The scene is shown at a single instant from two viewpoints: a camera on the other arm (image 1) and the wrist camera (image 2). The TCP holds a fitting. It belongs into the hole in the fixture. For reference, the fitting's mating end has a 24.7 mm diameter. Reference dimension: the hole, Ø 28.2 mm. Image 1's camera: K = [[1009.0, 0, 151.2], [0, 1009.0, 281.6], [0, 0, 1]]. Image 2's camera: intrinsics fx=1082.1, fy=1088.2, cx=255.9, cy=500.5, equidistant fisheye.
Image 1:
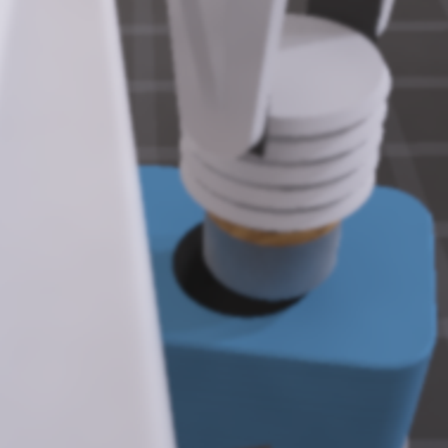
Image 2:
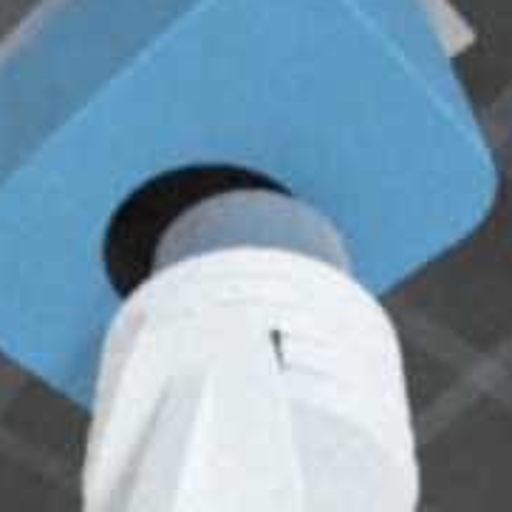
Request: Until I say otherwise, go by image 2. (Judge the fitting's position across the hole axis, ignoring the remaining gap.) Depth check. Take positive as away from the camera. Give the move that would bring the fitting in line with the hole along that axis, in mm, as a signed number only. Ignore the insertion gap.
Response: +1
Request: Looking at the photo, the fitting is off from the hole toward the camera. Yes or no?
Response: Yes
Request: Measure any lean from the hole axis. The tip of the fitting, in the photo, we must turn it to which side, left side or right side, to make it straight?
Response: left
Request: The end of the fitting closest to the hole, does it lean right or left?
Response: It leans right.
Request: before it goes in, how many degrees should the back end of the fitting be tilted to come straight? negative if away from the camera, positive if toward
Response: -3°
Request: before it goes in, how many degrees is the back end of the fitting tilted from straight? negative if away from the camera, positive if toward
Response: +3°
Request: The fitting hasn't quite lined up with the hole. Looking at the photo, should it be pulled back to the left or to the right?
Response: It should be pulled back to the left.
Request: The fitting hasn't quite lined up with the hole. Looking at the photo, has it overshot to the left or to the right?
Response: It has overshot to the right.
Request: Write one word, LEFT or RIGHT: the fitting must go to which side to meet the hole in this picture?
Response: LEFT
